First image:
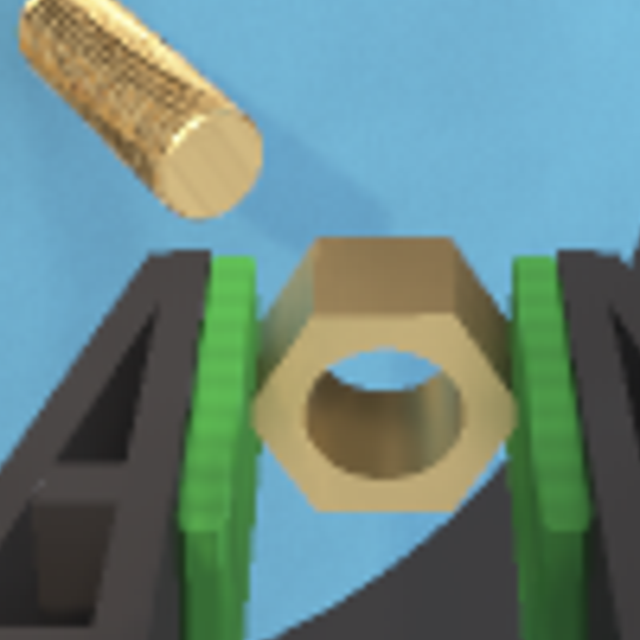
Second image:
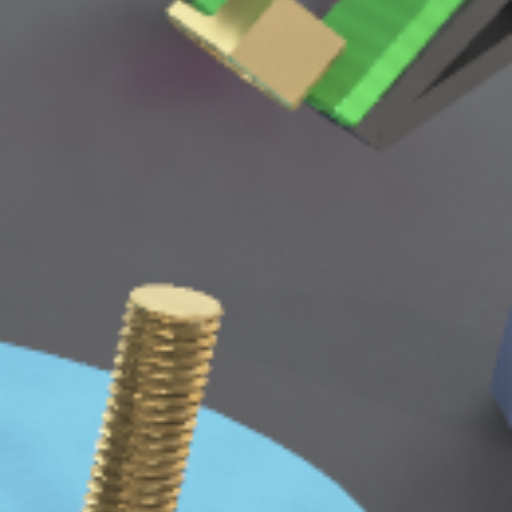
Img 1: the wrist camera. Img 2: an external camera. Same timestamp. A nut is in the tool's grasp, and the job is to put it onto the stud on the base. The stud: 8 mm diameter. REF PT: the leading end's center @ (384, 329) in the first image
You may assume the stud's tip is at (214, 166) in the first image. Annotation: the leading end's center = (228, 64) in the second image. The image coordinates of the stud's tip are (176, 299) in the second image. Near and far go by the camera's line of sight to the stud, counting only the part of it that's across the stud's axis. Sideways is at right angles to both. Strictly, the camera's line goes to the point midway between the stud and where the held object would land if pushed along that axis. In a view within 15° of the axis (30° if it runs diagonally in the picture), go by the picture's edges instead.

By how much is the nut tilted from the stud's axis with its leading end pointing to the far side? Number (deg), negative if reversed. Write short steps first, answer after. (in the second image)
If it were straight, the nut would be seen about 75° from end-on
It's seen about 92° from end-on
Its tail end leans 92 - 75 = 17° to the far side, so its leading end points to the near side
=> -17
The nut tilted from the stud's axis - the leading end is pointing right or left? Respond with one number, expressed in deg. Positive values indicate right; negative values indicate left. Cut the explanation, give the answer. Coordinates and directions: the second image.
-28
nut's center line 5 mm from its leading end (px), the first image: (384, 391)
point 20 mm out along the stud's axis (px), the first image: (374, 321)
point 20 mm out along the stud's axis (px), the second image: (227, 75)
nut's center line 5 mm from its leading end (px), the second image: (269, 16)
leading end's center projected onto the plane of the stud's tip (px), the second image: (175, 299)
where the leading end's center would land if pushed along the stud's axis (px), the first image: (214, 167)
